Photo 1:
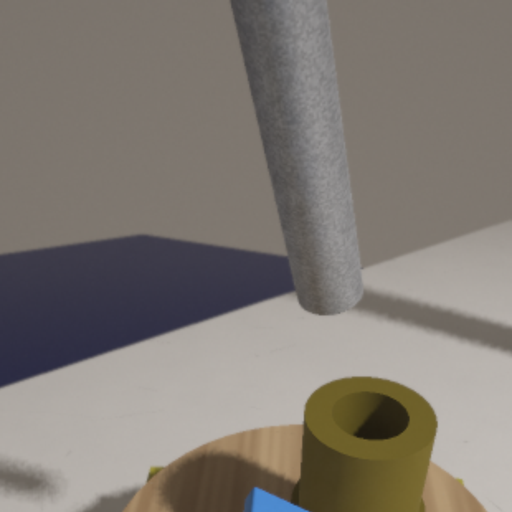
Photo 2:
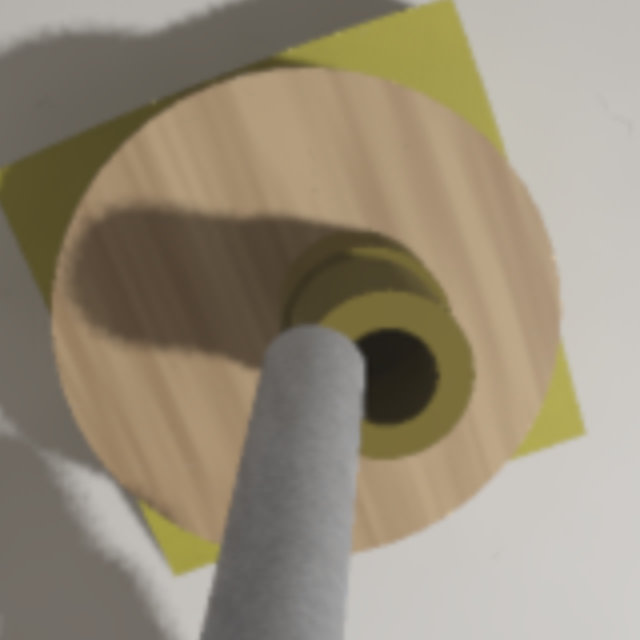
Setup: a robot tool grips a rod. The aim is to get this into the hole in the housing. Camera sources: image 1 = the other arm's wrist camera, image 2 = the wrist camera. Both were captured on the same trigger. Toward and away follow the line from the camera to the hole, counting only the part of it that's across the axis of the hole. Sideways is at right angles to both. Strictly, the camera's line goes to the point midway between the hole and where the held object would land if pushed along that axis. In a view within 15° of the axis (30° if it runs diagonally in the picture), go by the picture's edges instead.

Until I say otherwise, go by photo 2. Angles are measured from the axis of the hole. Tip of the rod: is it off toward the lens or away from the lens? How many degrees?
Toward the lens, 11°
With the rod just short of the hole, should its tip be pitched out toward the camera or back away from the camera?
Back away from the camera
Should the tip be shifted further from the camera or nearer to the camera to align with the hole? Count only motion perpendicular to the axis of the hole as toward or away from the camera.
further
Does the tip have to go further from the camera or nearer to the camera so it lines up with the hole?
further
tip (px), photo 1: [331, 297]
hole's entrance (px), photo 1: [370, 414]
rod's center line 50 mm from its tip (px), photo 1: [289, 63]
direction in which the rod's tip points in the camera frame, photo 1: [0.18, 0.67, 0.72]
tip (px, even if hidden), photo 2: [313, 366]
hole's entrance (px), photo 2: [388, 377]
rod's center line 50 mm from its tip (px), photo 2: [277, 607]
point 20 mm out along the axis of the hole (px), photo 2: [405, 418]
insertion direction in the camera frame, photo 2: [0.00, -0.47, 0.88]
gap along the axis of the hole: 22.3 mm
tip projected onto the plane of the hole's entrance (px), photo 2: [304, 326]
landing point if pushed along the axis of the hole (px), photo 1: [324, 378]
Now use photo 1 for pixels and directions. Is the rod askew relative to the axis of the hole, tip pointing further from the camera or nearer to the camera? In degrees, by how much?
further, 12°
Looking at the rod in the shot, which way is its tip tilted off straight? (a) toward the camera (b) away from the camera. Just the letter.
b
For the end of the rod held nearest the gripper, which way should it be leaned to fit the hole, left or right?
right
